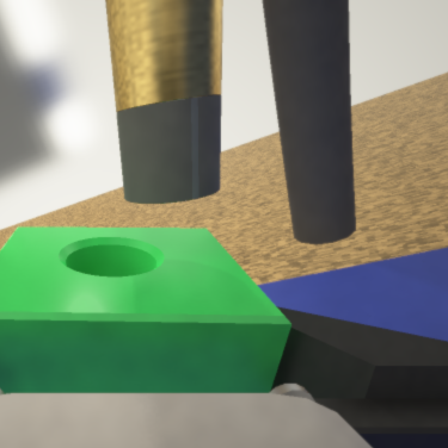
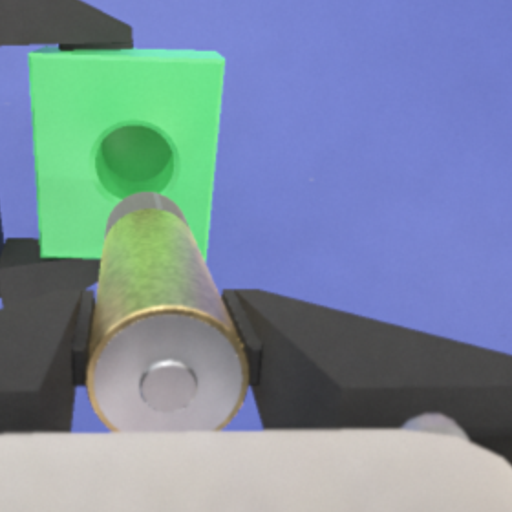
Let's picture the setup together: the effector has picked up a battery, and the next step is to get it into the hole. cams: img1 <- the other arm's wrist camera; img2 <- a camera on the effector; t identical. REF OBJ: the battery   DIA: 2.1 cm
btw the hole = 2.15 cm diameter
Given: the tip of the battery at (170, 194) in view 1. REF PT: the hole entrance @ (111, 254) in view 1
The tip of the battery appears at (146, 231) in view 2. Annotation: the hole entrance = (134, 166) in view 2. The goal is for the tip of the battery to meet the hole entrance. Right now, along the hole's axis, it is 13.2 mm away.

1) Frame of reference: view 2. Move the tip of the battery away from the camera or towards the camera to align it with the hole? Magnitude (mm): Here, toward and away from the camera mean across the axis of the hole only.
13 mm towards
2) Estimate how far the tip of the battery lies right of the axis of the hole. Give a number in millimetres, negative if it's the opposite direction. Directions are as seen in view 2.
4
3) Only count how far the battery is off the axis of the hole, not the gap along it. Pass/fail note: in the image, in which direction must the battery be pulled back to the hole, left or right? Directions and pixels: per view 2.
Left
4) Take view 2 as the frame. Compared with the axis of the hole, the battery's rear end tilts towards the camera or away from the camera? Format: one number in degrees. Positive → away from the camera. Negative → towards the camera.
-8
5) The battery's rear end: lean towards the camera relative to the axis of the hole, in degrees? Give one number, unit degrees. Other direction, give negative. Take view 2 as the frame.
8
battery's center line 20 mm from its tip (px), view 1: (166, 95)
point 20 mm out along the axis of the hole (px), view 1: (113, 165)
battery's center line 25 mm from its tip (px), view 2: (151, 264)
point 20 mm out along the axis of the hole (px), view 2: (131, 190)
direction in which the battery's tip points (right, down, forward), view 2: [-0.02, -0.31, 0.95]
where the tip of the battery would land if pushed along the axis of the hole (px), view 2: (147, 212)
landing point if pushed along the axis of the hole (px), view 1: (164, 248)
